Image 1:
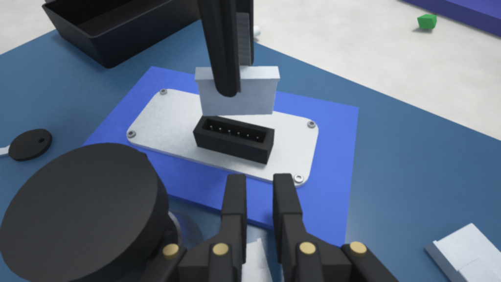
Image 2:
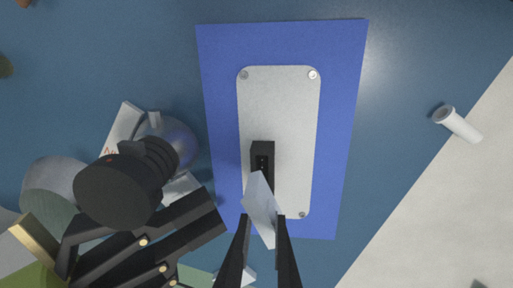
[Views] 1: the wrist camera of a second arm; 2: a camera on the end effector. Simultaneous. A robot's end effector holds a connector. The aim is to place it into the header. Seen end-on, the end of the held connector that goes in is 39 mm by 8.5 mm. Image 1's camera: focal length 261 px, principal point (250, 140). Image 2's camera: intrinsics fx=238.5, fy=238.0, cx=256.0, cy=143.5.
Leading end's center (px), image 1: (237, 110)
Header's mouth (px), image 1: (233, 130)
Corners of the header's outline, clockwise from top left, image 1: (206, 118), (267, 132), (262, 143), (200, 128)
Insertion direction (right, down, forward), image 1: [0.02, 0.60, 0.80]
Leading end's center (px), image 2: (266, 194)
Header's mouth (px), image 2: (262, 179)
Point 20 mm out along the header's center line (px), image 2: (259, 197)
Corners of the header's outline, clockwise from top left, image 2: (255, 155), (268, 155), (268, 201), (256, 200)
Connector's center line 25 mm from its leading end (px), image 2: (262, 223)
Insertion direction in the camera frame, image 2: [0.12, -0.43, 0.89]
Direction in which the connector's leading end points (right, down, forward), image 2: [0.12, -0.49, 0.86]
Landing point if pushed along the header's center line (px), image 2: (267, 181)
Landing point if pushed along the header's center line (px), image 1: (239, 126)

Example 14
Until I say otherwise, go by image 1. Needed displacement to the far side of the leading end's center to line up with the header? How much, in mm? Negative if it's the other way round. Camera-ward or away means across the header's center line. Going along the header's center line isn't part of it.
-2.9

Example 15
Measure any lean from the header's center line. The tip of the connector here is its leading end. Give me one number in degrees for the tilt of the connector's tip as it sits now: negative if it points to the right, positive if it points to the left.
+3.2°

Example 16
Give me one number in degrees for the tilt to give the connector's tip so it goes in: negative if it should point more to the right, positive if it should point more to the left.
-3.2°

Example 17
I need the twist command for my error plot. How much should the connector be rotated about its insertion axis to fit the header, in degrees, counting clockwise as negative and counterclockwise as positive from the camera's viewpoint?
-21.7°

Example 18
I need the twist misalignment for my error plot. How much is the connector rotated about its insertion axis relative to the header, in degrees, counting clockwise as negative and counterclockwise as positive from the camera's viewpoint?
21.7°

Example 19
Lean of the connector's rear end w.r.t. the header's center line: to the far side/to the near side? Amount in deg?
Near side, 1.7°

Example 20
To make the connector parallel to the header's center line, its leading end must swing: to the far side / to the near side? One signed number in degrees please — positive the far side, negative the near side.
-1.7

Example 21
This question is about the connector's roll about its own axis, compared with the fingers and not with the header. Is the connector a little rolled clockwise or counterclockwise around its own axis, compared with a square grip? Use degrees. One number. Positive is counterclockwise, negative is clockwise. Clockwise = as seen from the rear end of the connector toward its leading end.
21.8

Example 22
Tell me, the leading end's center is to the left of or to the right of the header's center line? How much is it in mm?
Right, 3.5 mm
